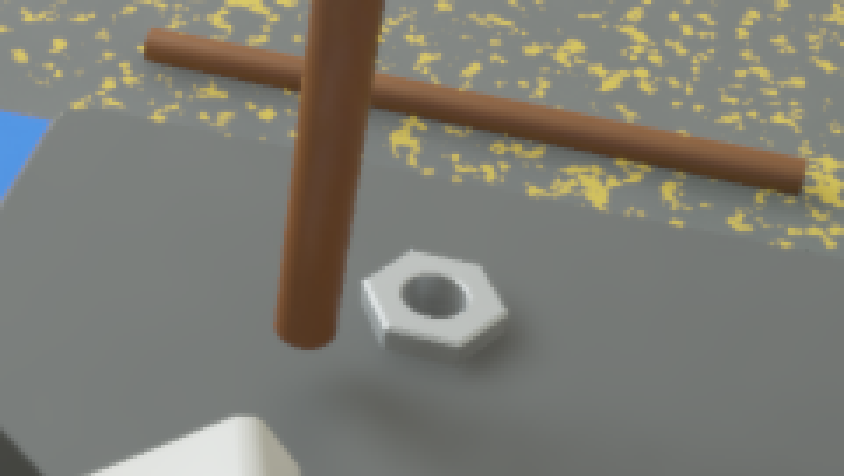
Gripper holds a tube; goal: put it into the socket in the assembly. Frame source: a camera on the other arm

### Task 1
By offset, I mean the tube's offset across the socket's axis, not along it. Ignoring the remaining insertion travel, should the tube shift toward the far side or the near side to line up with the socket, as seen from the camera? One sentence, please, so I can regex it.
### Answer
It should shift toward the far side.
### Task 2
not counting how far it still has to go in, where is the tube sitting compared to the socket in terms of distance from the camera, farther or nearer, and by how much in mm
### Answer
nearer, 10 mm
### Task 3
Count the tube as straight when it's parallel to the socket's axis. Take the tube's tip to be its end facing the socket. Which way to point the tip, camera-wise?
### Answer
Toward the camera.
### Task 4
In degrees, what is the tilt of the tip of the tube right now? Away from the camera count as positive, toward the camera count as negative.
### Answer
+1.8°
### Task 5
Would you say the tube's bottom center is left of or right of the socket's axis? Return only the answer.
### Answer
left
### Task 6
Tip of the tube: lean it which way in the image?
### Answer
Right
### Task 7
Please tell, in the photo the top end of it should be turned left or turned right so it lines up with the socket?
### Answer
left
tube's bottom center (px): [305, 327]
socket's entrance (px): [434, 294]
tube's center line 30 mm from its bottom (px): [338, 77]
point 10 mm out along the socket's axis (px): [446, 217]
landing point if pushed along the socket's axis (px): [303, 346]
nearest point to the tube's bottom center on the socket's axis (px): [437, 275]
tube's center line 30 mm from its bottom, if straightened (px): [329, 69]
